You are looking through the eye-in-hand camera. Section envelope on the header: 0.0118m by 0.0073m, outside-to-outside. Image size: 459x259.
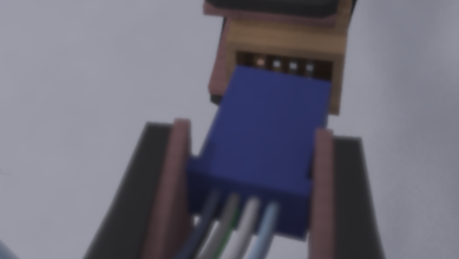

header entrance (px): (283, 79)
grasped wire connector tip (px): (282, 93)
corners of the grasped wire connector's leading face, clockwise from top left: (236, 63), (331, 80), (328, 122), (237, 104)
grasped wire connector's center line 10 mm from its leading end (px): (261, 155)
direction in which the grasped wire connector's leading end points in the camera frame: [0.30, -0.57, 0.77]
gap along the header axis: 4 mm
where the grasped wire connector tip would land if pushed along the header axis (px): (287, 69)
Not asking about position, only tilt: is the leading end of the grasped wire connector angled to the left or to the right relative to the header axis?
right
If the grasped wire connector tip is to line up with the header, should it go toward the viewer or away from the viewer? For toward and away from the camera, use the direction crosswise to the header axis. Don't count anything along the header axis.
away
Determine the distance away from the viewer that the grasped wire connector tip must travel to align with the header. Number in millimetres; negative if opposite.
2
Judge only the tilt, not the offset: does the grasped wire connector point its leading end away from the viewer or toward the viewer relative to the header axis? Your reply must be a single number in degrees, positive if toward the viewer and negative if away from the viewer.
3
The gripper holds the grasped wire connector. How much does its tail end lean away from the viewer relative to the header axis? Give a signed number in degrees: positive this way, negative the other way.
3
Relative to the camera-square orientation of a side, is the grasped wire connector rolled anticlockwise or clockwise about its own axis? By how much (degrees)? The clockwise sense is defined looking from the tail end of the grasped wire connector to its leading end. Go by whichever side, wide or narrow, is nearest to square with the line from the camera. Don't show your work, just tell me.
12° anticlockwise
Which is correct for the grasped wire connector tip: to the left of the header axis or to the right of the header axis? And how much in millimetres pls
0 mm
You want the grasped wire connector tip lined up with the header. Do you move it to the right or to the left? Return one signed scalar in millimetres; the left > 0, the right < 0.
0
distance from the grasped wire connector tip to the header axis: 2 mm
